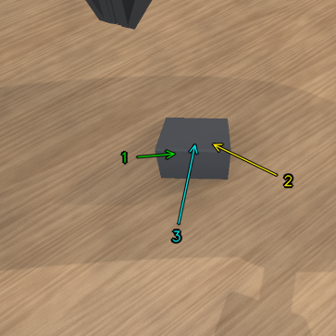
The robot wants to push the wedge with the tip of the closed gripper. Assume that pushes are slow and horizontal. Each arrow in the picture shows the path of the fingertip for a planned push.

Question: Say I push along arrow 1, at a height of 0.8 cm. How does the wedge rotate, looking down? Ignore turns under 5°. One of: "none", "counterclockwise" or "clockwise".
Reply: none
